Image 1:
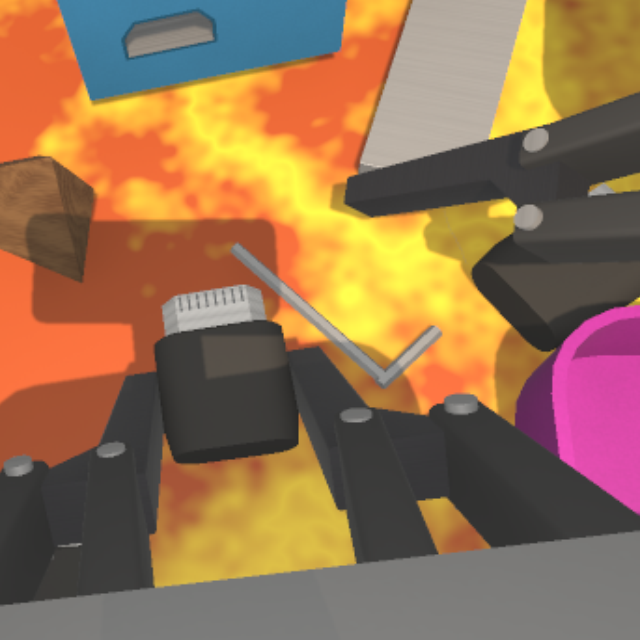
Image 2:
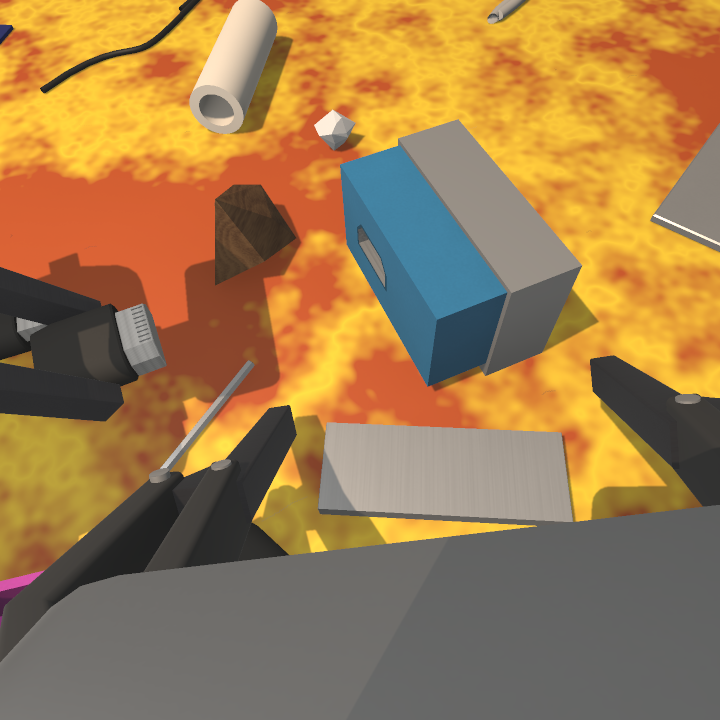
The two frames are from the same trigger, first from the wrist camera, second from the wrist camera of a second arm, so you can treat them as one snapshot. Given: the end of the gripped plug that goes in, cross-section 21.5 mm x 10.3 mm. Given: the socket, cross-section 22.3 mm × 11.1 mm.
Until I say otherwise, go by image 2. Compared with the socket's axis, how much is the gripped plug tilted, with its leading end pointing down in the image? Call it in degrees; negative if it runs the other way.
0
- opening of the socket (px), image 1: (168, 33)
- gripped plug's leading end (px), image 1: (211, 299)
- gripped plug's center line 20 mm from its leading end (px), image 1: (224, 386)
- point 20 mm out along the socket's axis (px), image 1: (178, 97)
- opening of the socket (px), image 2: (371, 253)
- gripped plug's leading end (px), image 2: (153, 330)
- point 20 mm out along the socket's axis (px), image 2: (316, 273)
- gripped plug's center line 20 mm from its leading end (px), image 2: (90, 353)
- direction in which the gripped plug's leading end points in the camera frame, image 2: [0.92, -0.36, 0.17]
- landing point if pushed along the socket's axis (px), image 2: (371, 253)
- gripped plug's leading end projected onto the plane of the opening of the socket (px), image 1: (168, 32)
